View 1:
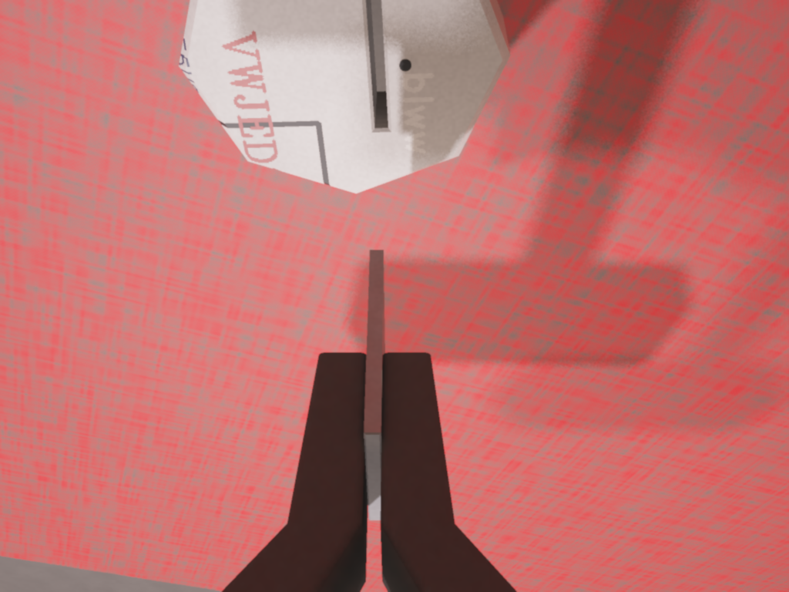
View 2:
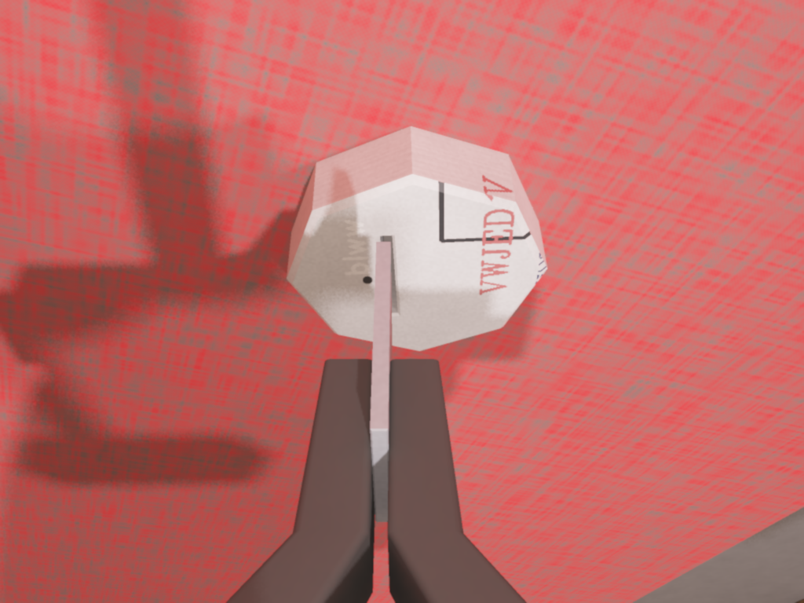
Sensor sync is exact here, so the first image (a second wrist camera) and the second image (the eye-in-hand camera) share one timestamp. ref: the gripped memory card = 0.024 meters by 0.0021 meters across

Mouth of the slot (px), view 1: [377, 65]
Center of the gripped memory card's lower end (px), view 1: [377, 301]
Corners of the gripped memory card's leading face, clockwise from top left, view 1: [369, 248], [383, 248], [385, 347], [373, 347]
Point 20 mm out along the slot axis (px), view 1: [372, 135]
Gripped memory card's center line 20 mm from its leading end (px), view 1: [375, 405]
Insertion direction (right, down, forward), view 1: [0.02, -0.72, 0.70]
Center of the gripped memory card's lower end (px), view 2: [384, 296]
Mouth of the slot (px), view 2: [389, 278]
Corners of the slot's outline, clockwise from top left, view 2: [379, 237], [392, 237], [397, 314], [386, 315]
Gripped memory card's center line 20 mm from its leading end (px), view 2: [382, 402]
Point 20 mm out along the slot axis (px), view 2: [390, 357]
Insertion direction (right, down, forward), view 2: [-0.02, -0.77, 0.63]
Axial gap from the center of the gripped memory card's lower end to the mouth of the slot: 27.2 mm
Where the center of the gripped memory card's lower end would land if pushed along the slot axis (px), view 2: [384, 179]
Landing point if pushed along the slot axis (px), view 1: [382, 197]

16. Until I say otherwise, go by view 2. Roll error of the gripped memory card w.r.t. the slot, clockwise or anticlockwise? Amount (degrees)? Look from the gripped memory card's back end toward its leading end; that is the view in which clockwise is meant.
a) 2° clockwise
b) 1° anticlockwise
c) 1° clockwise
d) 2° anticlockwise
a

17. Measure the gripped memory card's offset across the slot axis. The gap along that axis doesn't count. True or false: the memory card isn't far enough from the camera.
True

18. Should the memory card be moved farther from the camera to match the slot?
Yes

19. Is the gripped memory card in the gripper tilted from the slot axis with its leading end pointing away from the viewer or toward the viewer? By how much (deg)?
2° away

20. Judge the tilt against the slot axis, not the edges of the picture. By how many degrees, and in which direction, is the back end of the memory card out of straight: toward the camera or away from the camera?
2°, toward the camera
